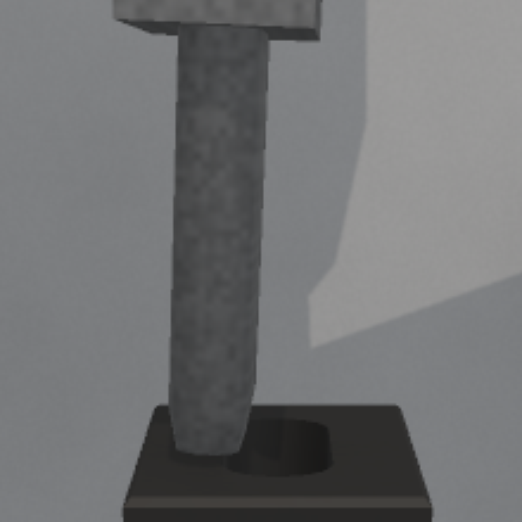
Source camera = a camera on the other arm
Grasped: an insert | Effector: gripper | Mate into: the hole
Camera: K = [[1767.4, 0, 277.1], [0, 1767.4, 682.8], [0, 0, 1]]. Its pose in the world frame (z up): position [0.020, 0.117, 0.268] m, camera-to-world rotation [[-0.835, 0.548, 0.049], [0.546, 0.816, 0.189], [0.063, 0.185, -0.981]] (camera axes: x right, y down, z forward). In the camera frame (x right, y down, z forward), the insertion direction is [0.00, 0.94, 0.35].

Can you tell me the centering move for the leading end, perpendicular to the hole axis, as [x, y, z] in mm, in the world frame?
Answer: [-3.2, 2.0, -0.2]
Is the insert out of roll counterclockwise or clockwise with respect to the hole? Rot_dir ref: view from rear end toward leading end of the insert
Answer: Clockwise
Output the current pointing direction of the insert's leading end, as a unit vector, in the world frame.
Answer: [0.57, 0.81, -0.13]
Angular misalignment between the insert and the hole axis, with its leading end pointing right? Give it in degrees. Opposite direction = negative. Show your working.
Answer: Leading end at (212, 437)
20 mm back along its center line: (224, 66)
If it were straight, that would be at (207, 66)
The difference has a component of 17.0 px right
At about 18.77 px/mm, that's 17.0 / 18.77 = 0.9 mm
Its rear end leans asin(0.9 / 20) = 3° that way, so its leading end points left
Answer: -3
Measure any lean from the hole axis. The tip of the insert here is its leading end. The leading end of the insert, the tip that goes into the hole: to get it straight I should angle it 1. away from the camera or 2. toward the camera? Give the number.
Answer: 1
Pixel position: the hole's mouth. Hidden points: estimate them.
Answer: (277, 445)
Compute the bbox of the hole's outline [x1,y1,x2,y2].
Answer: [222, 419, 332, 476]
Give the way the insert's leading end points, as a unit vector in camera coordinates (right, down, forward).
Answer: [-0.04, 0.95, 0.31]
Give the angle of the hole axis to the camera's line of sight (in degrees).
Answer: 77°
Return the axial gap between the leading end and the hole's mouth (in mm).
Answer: 0.6 mm
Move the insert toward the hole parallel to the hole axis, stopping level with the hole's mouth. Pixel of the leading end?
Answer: (212, 447)
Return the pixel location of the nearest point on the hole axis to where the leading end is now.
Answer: (277, 436)
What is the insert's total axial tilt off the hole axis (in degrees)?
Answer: 4°
